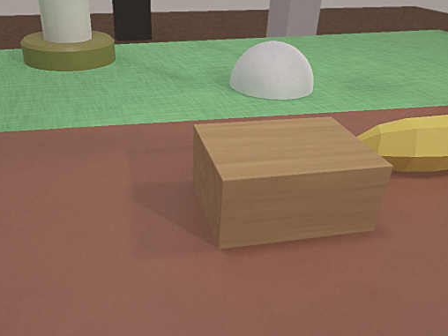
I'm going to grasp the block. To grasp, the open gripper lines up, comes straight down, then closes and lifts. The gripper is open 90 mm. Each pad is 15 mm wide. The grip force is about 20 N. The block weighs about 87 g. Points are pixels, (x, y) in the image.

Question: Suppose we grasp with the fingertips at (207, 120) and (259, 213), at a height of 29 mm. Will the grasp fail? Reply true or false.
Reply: false
